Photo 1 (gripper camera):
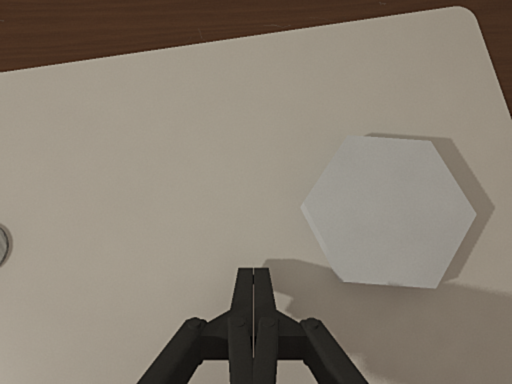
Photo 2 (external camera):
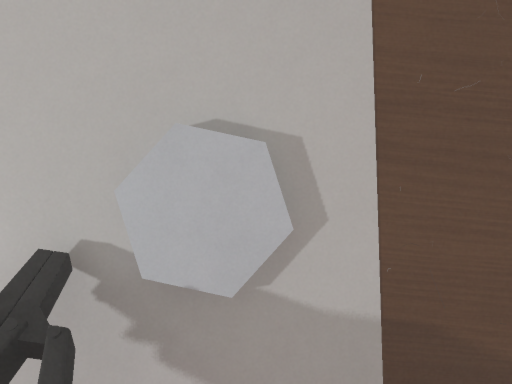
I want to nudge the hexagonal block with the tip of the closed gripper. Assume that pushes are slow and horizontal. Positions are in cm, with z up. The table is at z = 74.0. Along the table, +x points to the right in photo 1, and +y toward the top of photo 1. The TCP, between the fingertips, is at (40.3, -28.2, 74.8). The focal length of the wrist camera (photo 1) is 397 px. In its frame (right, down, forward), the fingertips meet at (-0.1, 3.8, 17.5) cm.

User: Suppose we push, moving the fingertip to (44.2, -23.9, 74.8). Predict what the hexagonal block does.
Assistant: It slides, and turns clockwise by about 30° (seen from above).
